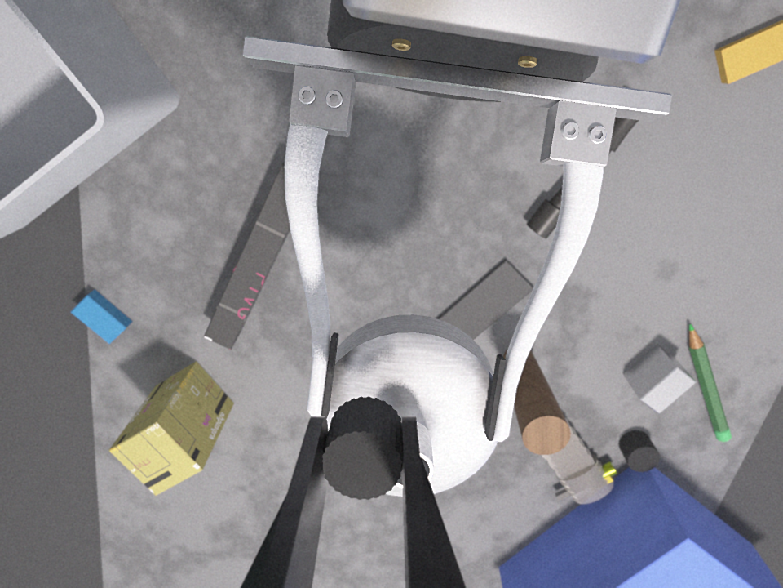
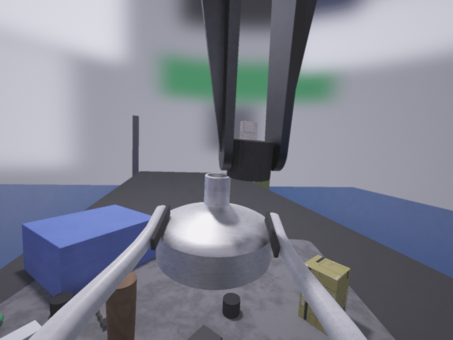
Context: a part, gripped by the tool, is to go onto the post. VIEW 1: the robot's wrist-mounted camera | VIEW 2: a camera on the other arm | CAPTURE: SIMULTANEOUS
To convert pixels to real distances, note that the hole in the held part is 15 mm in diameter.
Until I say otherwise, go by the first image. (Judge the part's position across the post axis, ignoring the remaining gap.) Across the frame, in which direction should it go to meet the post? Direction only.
right
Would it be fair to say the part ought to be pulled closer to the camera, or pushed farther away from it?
pushed
